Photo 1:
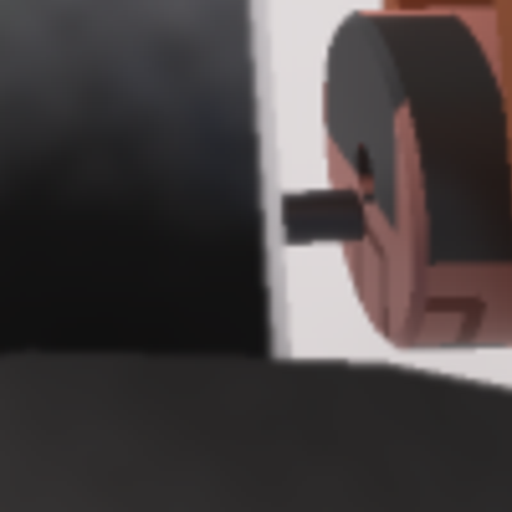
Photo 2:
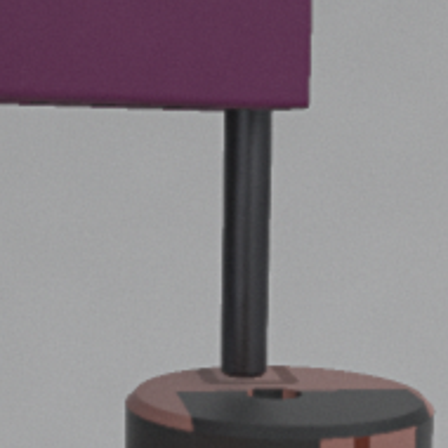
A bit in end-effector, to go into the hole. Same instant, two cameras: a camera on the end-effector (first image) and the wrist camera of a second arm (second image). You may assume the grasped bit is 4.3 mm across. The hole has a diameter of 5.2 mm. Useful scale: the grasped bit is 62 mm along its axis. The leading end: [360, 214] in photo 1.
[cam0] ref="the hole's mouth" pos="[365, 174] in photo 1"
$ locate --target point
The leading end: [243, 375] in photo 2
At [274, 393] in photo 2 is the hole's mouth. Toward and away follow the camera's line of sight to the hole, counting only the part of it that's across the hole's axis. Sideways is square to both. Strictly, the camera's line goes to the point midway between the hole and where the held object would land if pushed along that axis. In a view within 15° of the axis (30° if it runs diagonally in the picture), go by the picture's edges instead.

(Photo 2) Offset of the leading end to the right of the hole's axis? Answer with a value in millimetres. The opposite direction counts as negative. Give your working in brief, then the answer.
Leading end at [243, 375], hole at [274, 393]
Gap along the axis ≈ 1.2 mm
Pushed straight in, it lands at [243, 388]
Its miss has a component of 31.2 px to the left
Scale that way ≈ 10.89 px/mm
Offset = 31.2 / 10.89 = 2.9 mm
=> -2.9

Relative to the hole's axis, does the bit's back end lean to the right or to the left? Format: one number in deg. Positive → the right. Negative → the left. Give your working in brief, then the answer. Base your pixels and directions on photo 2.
Leading end at [243, 375]
20 mm back along its center line: [247, 154]
If it were straight, that would be at [248, 154]
The difference has a component of 1.3 px to the left
At about 11.23 px/mm, that's 1.3 / 11.23 = 0.1 mm
Its back end leans asin(0.1 / 20) = 0° that way
=> 0

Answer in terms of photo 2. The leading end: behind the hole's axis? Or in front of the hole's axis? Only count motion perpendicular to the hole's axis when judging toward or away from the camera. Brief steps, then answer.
Photo 2: leading end at [243, 375], hole at [274, 393]
Photo 1: leading end at [360, 214], hole at [365, 174]
Let g be the gap along the axis, d the offset away from photo 2's camera, and s the offset to the right in photo 2
s ≈ -2.9 mm
In photo 2 it looks 1.6 mm out along the axis: 0.98 g + 0.21 d = 1.6
In photo 1 it looks 3.2 mm across the axis (down is positive): 0.82 d - 0.58 s = 3.2
Solving: g = 1.2 mm, d = 1.9 mm
=> behind
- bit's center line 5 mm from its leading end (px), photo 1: [303, 217]
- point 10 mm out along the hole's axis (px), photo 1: [253, 177]
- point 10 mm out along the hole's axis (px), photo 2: [277, 284]
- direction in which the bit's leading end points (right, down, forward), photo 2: [-0.03, 0.98, 0.20]
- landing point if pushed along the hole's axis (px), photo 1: [374, 213]

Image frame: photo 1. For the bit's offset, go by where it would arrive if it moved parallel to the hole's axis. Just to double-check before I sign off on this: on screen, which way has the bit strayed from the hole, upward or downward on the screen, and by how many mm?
Downward, 3.2 mm

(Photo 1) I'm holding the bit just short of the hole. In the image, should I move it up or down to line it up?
up
